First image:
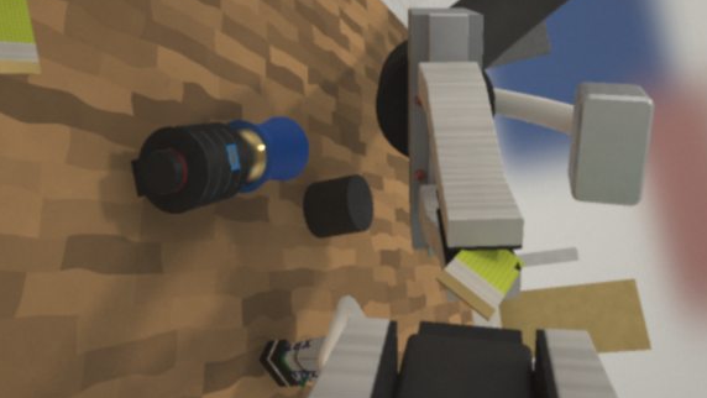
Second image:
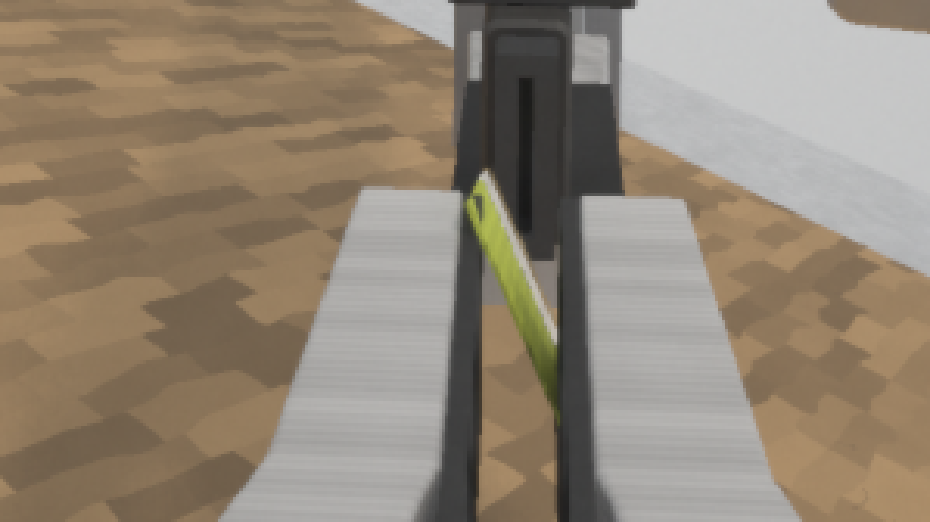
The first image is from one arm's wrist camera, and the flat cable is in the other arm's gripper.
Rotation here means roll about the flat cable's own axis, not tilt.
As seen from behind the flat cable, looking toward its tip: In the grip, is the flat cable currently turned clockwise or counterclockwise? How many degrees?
counterclockwise, 26°
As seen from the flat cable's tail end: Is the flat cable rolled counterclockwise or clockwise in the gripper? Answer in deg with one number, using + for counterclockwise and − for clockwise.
26
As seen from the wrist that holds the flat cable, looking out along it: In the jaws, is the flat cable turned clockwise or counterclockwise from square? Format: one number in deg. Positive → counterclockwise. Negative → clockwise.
26
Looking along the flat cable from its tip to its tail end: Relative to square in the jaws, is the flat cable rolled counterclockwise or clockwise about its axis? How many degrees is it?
clockwise, 26°
